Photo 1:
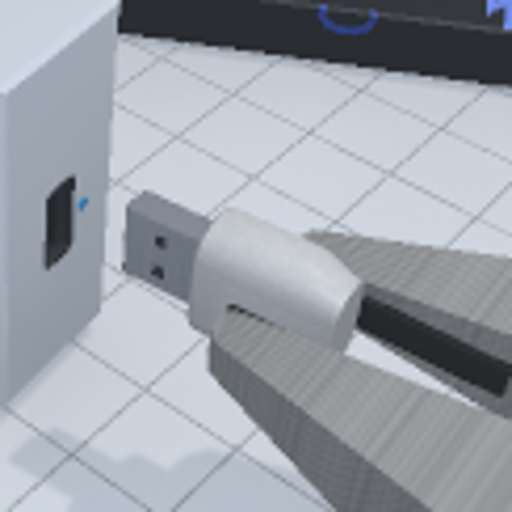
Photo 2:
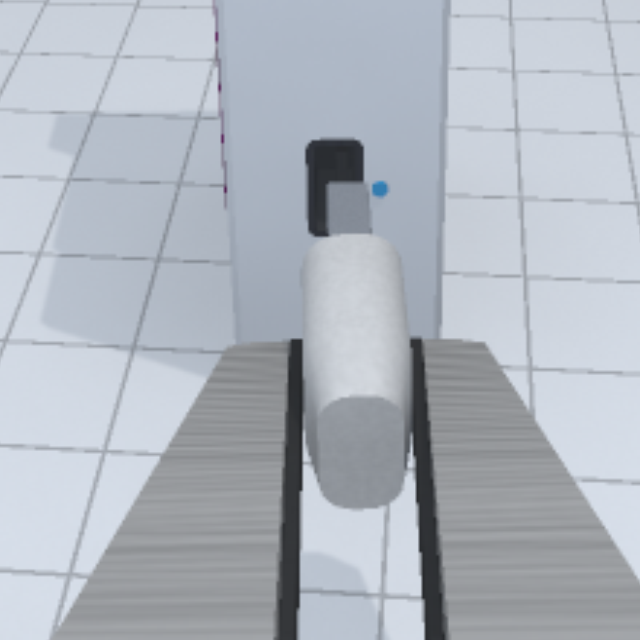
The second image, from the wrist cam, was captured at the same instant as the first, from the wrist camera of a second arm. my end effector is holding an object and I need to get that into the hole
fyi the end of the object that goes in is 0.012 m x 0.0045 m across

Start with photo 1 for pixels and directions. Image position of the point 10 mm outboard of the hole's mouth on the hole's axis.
[118, 252]

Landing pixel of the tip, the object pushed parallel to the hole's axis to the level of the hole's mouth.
[65, 197]

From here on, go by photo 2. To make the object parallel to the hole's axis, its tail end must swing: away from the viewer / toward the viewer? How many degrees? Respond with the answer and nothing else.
0.0 degrees

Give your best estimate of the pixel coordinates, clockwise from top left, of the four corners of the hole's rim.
[313, 145], [356, 145], [356, 230], [315, 231]

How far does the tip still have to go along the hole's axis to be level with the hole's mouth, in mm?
11.2 mm

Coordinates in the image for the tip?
[348, 225]

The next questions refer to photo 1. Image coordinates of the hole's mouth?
[59, 223]

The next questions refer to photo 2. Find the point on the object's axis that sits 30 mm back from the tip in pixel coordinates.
[360, 439]

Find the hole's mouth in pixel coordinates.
[335, 188]

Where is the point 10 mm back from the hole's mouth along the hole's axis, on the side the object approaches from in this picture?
[336, 245]

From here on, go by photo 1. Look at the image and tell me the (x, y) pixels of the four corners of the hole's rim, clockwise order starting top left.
[49, 198], [70, 179], [68, 246], [48, 265]

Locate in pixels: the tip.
[132, 230]

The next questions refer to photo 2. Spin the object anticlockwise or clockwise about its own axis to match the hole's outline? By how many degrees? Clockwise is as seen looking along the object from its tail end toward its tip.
clockwise, 0.5 degrees

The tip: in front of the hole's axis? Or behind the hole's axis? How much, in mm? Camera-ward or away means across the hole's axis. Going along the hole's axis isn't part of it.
in front, 3.7 mm

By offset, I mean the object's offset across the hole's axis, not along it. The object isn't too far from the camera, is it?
No, it isn't.

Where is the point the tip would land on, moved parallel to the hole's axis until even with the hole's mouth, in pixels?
[346, 163]

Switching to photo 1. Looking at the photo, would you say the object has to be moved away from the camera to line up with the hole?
Yes
